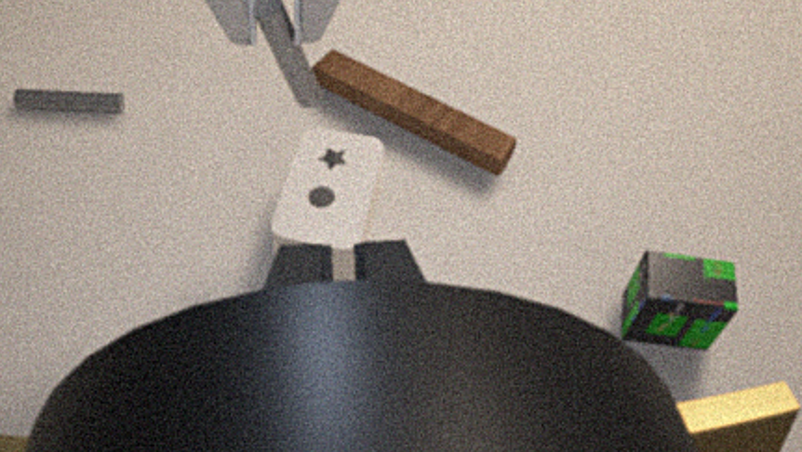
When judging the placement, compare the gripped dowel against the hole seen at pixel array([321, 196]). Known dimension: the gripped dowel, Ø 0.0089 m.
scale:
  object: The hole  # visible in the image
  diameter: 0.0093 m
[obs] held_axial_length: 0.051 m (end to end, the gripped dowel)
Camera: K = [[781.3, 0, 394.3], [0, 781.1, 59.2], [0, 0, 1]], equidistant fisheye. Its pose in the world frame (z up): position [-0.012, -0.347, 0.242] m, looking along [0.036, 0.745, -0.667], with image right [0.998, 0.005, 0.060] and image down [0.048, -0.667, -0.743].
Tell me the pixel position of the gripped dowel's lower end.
(308, 96)
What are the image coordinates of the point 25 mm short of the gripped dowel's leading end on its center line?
(289, 54)
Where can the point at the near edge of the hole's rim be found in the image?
(321, 207)
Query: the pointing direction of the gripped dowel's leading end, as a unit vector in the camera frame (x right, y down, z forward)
[0.14, 0.54, 0.83]
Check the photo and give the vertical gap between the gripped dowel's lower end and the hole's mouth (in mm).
34.6 mm
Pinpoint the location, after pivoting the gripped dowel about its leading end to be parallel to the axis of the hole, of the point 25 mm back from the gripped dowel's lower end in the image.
(307, 38)
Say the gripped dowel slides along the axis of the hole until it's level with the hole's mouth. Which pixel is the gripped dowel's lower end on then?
(310, 163)
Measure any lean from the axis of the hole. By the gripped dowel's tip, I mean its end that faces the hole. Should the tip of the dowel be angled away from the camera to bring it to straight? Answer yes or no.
no
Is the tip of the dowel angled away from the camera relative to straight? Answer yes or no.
yes
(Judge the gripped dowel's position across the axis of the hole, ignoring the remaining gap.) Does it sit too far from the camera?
Yes.
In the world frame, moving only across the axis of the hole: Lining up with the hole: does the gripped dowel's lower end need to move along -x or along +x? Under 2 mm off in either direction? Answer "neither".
+x
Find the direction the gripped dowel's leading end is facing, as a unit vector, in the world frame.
[0.20, 0.26, -0.95]
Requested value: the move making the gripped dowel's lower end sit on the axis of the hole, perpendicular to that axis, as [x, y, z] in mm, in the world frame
[4.9, -14.8, 0.0]
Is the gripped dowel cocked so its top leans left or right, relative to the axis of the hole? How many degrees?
left, 13°
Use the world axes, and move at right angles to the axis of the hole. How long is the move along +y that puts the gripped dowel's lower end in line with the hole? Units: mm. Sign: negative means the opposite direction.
-14.8
